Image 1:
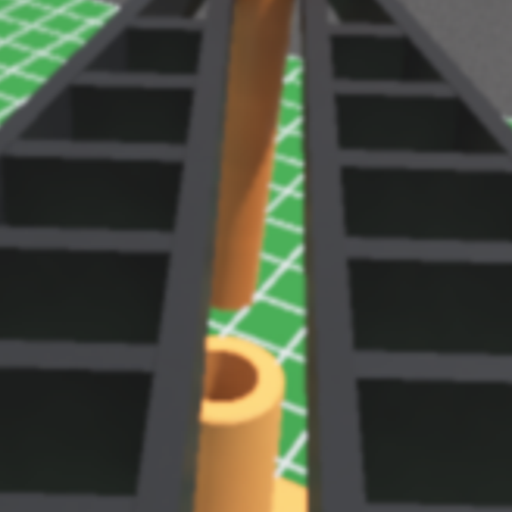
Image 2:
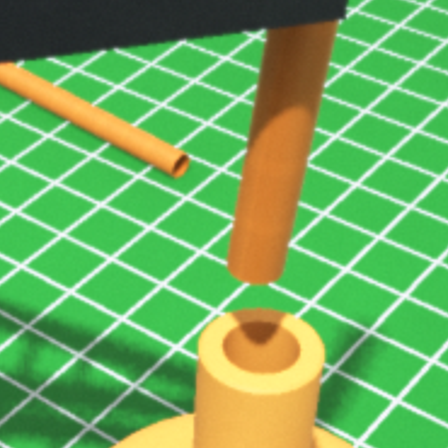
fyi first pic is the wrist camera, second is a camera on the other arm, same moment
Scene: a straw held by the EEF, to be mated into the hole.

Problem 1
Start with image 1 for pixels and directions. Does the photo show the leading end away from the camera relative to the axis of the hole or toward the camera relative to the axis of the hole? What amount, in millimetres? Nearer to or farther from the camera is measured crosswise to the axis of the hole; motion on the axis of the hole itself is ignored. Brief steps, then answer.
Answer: Image 1: leading end at x=225, y=294, hole at x=220, y=375
Image 2: leading end at x=255, y=264, hole at x=261, y=347
Let g be the gap along the axis, d the offset away from image 1's camera, and s the offset to the right in image 1
s ≈ 0.0 mm
In image 1 it looks 9.1 mm out along the axis: 0.77 g + 0.64 d = 9.1
In image 2 it looks -1.7 mm across the axis (right is positive): 1.0 d - 0.04 s = -1.7
Solving: g = 13.2 mm, d = -1.7 mm
Answer: 1.7 mm toward
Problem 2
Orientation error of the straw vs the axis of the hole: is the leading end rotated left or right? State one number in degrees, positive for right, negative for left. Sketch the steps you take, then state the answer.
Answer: Leading end at x=225, y=294
30 mm back along its center line: x=256, y=60
If it were straight, that would be at x=240, y=67
The difference has a component of 15.8 px right
At about 8.99 px/mm, that's 15.8 / 8.99 = 1.8 mm
Its rear end leans asin(1.8 / 30) = 3° that way, so its leading end points left
Answer: -3
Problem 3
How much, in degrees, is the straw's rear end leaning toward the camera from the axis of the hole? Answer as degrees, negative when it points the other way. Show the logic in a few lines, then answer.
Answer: Leading end at x=225, y=294
30 mm back along its center line: x=256, y=60
If it were straight, that would be at x=240, y=67
The difference has a component of 9.4 px away from the camera
At about 4.02 px/mm, that's 9.4 / 4.02 = 2.3 mm
Its rear end leans asin(2.3 / 30) = 4° that way, so its leading end points toward the camera
Answer: -4
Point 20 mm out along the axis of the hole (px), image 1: x=229, y=238
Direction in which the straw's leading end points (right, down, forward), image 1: [-0.13, 0.95, 0.28]
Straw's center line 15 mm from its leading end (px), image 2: x=274, y=166
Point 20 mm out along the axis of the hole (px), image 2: x=274, y=220
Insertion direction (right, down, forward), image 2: [0.04, 0.73, 0.68]
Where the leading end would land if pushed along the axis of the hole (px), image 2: x=247, y=345
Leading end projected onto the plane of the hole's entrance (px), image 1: x=219, y=385
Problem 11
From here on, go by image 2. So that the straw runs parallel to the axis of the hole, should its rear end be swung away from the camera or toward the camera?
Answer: Away
